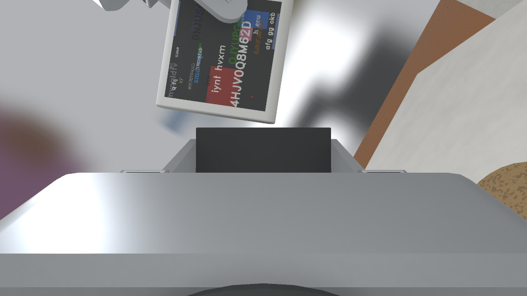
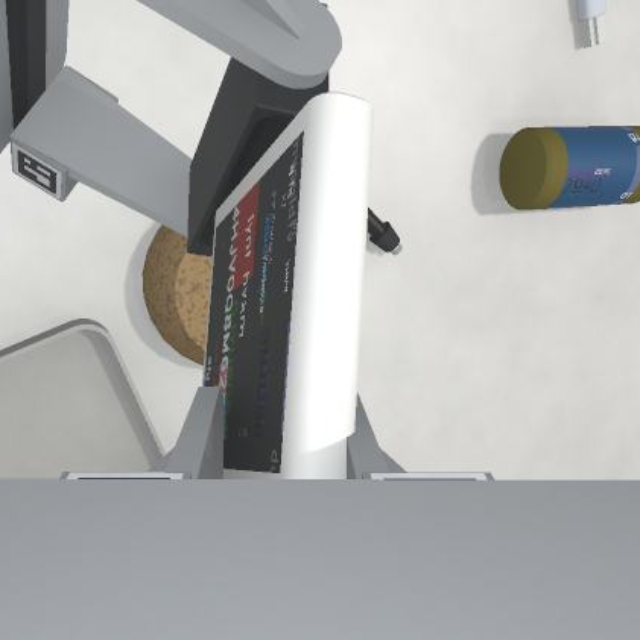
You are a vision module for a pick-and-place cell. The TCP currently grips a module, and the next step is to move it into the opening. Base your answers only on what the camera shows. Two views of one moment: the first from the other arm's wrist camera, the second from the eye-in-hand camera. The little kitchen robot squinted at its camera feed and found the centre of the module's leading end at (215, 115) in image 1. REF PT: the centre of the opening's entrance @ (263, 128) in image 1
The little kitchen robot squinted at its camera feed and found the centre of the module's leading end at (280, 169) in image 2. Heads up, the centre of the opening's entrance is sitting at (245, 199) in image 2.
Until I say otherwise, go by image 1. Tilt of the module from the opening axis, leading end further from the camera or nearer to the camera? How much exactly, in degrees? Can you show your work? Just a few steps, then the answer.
Leading end at (215, 115)
50 mm back along its center line: (229, 23)
If it were straight, that would be at (215, 23)
The difference has a component of 1.7 px nearer to the camera
At about 0.96 px/mm, that's 1.7 / 0.96 = 1.8 mm
Its rear end leans asin(1.8 / 50) = 2° that way, so its leading end points further from the camera
Final answer: 2° further

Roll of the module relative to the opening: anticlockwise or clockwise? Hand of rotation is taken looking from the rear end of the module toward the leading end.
Clockwise

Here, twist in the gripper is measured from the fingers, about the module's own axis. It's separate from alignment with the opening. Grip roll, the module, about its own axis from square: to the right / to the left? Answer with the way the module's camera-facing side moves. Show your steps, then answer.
Across its leading end, its midline runs from (158, 106) to (273, 123)
Square in the fingers, that would run from (152, 103) to (270, 125)
So it's rolled about 21° to the left
Final answer: Left

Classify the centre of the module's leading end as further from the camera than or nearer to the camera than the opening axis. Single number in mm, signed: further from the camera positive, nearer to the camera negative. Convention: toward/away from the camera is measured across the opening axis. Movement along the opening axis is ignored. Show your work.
Image 1: leading end at (215, 115), opening at (263, 128)
Image 2: leading end at (280, 169), opening at (245, 199)
Let g be the gap along the axis, d the offset away from image 1's camera, and s the offset to the right in image 1
s ≈ -25.8 mm
In image 1 it looks 7.4 mm out along the axis: 1.0 g - 0.1 d - 0.01 s = 7.4
In image 2 it looks 7.1 mm across the axis (right is positive): 0.98 d - 0.17 s = 7.1
Solving: g = 7.4 mm, d = 2.8 mm
Final answer: +2.8

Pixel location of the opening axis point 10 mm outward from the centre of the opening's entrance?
(263, 110)

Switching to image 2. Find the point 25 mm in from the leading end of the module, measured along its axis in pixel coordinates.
(272, 288)

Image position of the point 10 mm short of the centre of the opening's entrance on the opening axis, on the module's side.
(245, 237)

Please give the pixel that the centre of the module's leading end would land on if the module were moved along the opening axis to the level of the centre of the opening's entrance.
(280, 137)

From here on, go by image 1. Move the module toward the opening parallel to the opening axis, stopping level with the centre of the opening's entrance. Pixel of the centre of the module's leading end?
(215, 128)

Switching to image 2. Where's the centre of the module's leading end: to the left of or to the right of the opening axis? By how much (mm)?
7.7 mm right

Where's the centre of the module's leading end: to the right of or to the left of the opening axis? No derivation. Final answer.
Right
